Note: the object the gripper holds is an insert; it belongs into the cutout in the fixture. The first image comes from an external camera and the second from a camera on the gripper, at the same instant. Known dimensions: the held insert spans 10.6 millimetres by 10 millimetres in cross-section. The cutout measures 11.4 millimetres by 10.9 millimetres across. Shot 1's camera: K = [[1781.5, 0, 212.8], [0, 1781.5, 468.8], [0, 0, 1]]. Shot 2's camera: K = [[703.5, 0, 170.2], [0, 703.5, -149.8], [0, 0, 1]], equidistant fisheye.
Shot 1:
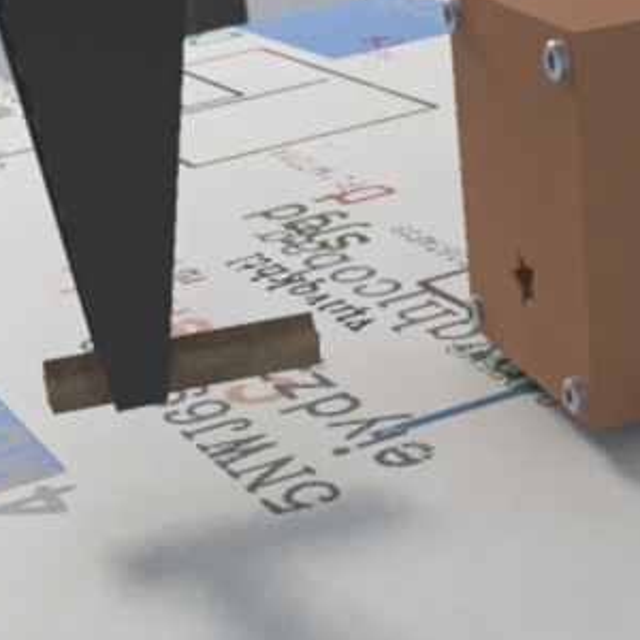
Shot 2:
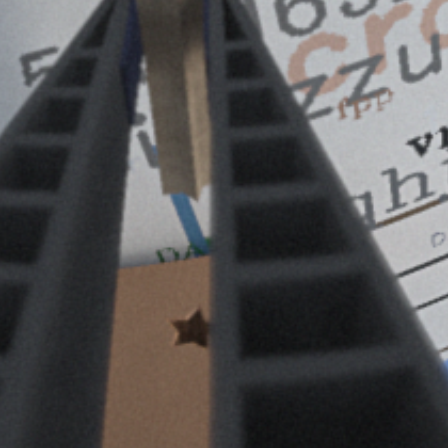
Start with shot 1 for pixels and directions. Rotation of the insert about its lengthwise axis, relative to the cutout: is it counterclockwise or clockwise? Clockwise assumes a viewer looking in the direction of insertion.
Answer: clockwise
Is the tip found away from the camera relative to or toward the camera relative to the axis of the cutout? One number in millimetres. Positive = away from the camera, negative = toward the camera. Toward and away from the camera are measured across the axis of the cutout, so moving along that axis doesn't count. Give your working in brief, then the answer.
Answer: Shot 1: tip at (315, 338), cutout at (524, 281)
Shot 2: tip at (188, 182), cutout at (193, 328)
Let g be the gap along the axis, d the offset away from shot 1's camera, and s the offset downward in shot 1
s ≈ 2.6 mm
In shot 1 it looks 41.2 mm out along the axis: 0.94 g + 0.34 d = 41.2
In shot 2 it looks 2.4 mm across the axis (right is positive): 0.91 d - 0.41 s = 2.4
Solving: g = 42.5 mm, d = 3.8 mm
Final answer: 3.8
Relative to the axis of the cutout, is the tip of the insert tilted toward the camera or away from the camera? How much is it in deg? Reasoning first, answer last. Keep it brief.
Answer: If it were straight, the insert would be seen about 77° from end-on
It's seen about 76° from end-on
Its back end leans 77 - 76 = 1° toward the camera, so its tip points away from the camera
Final answer: 1 degree away
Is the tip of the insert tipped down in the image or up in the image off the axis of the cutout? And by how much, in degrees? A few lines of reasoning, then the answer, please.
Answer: Tip at (315, 338)
50 mm back along its center line: (62, 386)
If it were straight, that would be at (63, 392)
The difference has a component of 6.4 px up in the image
At about 5.28 px/mm, that's 6.4 / 5.28 = 1.2 mm
Its back end leans asin(1.2 / 50) = 1° that way, so its tip points down in the image
Final answer: 1 degree down
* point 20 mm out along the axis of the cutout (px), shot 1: (427, 301)
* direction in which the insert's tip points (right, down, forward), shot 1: [0.97, -0.19, 0.17]
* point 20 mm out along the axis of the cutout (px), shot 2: (186, 275)
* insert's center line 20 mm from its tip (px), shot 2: (179, 98)
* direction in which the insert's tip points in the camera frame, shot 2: [0.09, 0.94, 0.33]
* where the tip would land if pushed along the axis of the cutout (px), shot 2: (203, 313)
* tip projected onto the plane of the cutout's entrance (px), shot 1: (520, 295)
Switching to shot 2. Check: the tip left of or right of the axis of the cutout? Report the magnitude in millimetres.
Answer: 2.3 mm right
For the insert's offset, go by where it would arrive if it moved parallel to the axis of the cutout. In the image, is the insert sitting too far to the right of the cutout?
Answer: Yes
